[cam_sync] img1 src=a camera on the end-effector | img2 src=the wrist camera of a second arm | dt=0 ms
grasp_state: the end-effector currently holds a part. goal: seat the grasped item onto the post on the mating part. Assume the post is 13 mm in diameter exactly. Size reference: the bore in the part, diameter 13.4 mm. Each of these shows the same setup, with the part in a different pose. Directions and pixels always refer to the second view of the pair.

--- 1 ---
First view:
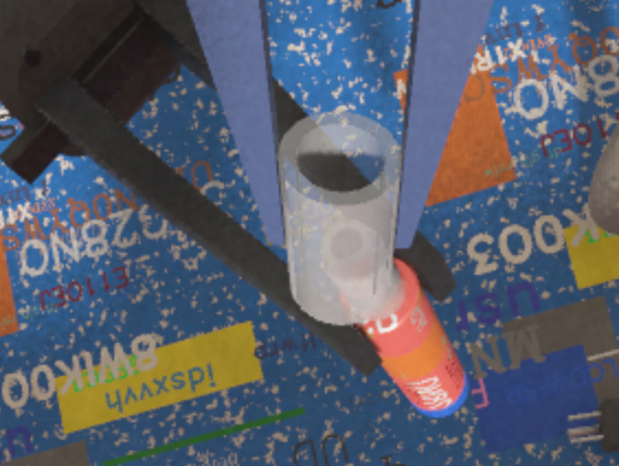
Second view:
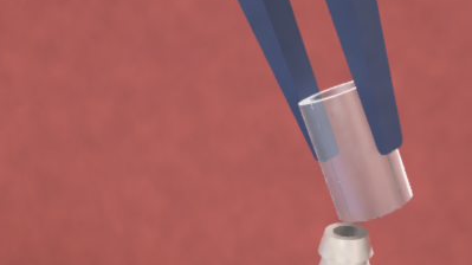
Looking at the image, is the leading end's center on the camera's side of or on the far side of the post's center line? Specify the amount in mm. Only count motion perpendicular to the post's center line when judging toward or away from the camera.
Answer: 7.8 mm to the far side
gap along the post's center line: 3.5 mm

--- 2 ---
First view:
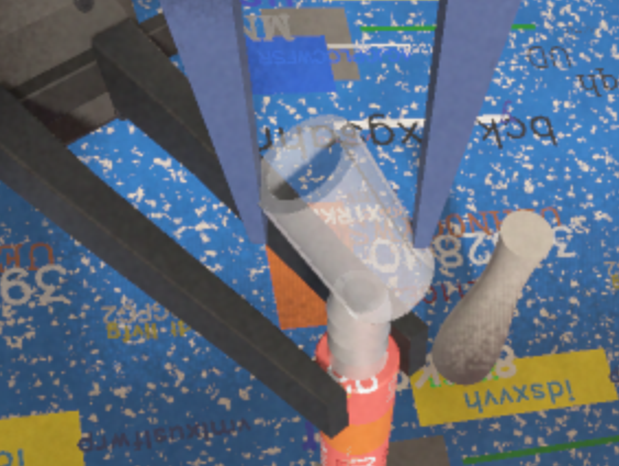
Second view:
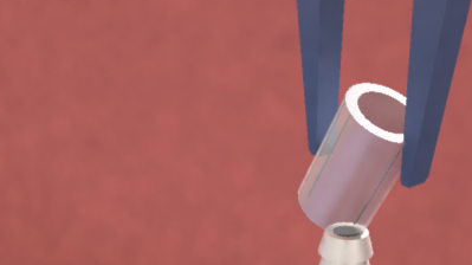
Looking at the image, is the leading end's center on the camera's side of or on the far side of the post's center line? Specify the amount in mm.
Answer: 4.3 mm to the far side
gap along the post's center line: 4.6 mm

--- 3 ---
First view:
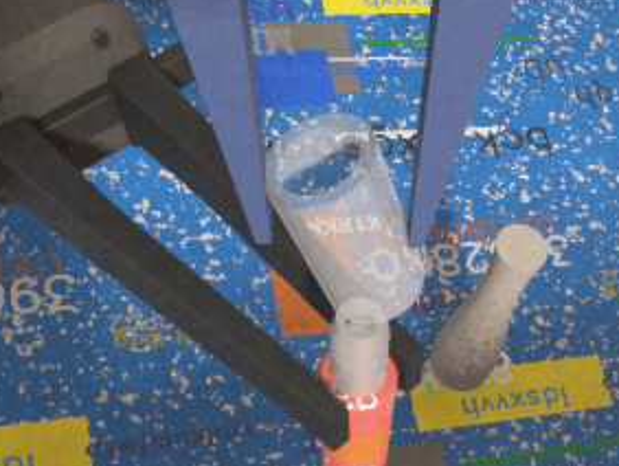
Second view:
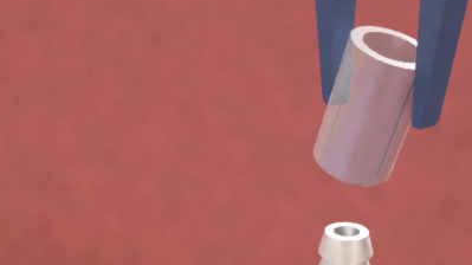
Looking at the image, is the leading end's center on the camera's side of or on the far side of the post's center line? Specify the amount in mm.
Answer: 4.2 mm to the far side
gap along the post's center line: 15.6 mm

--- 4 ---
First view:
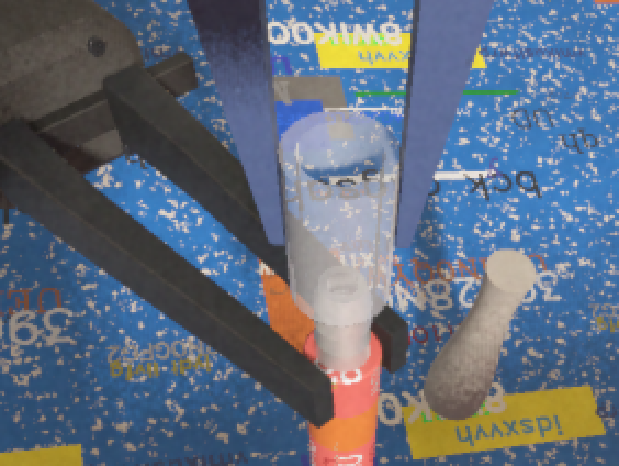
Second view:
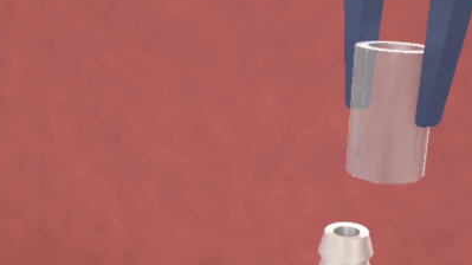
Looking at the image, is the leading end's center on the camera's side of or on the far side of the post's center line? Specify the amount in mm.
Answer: 8.8 mm to the far side
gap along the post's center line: 12.2 mm

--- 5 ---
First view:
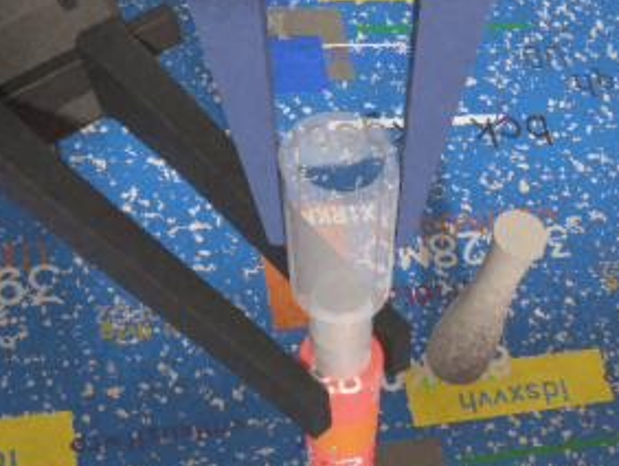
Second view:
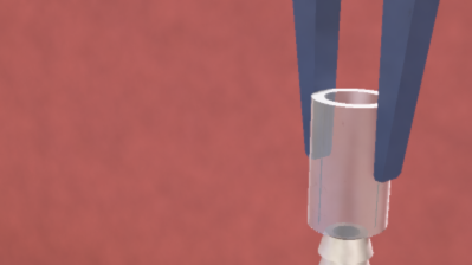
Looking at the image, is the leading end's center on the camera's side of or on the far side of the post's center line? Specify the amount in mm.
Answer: 0.0 mm
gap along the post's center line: 2.1 mm

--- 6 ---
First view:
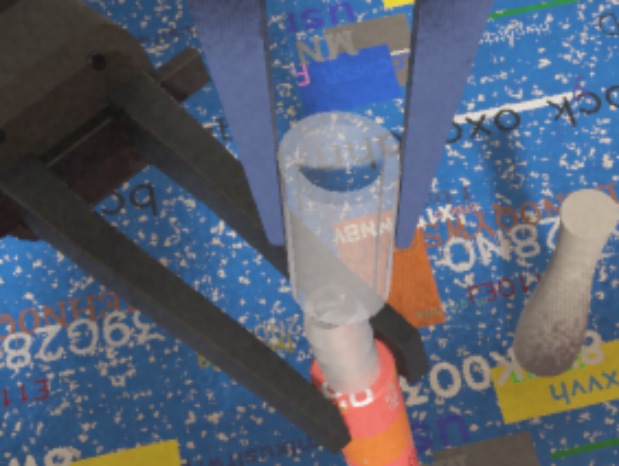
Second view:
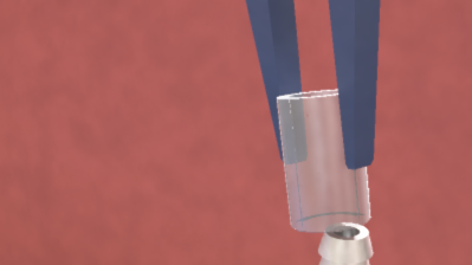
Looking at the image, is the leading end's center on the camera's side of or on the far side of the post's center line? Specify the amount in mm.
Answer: 0.6 mm to the camera's side
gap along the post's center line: 2.4 mm
